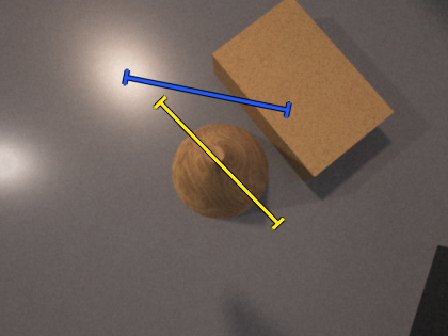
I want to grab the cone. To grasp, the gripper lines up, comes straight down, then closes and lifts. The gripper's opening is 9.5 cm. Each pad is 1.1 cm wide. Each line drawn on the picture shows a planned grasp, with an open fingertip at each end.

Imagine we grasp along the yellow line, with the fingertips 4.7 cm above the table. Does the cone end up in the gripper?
Yes
